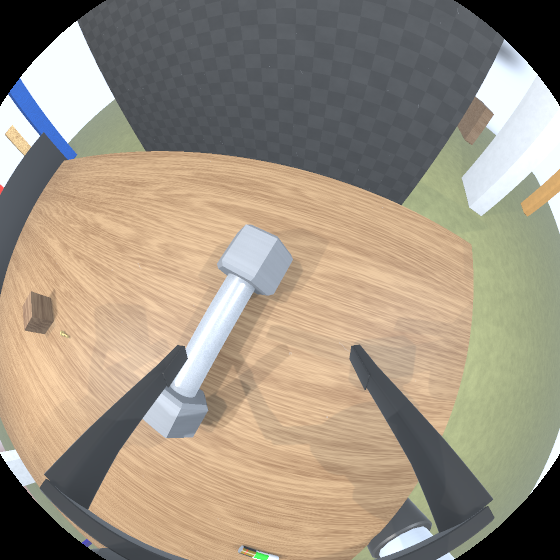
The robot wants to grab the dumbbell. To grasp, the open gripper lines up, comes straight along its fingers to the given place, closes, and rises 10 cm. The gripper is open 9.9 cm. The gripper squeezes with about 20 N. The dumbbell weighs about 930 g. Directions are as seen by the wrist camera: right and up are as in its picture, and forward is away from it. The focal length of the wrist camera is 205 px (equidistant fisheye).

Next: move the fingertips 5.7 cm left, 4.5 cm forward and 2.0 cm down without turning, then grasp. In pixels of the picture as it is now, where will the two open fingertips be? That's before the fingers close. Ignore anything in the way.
[155, 350] and [261, 358]

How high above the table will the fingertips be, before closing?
0.8 cm

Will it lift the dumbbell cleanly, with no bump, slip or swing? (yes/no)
no

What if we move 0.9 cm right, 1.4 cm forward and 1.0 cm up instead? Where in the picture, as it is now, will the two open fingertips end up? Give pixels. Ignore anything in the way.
[205, 331] and [356, 329]

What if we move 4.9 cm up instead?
[182, 272] and [353, 268]
